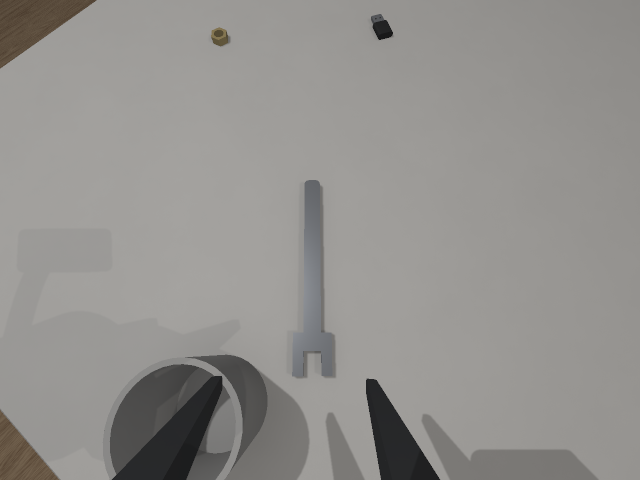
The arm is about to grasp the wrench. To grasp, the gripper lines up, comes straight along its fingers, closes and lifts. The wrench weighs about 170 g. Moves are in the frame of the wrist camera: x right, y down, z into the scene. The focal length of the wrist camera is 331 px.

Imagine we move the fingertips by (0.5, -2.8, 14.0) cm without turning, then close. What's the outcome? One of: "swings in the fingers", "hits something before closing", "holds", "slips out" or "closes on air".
holds

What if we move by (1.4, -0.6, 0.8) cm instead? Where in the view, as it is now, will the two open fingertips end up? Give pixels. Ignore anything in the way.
(258, 360) and (394, 362)

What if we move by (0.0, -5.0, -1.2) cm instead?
(213, 263) and (370, 266)
